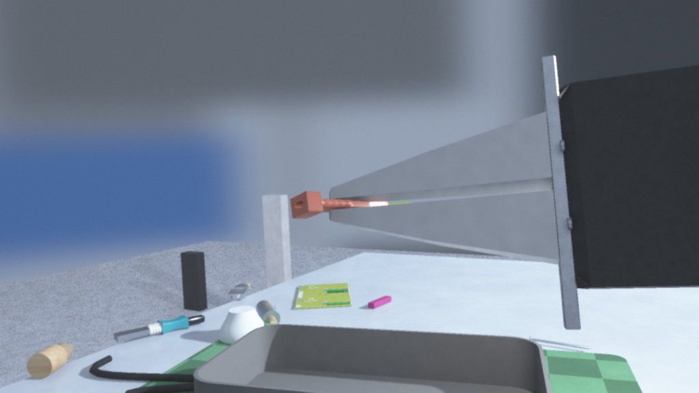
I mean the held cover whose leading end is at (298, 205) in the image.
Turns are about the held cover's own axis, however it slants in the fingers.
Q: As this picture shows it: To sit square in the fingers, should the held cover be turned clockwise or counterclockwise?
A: clockwise
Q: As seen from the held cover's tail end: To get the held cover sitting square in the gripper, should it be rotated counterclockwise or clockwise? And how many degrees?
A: counterclockwise, 6°
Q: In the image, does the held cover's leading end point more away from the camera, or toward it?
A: toward
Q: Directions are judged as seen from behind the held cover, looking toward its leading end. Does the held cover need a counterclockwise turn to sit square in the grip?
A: yes
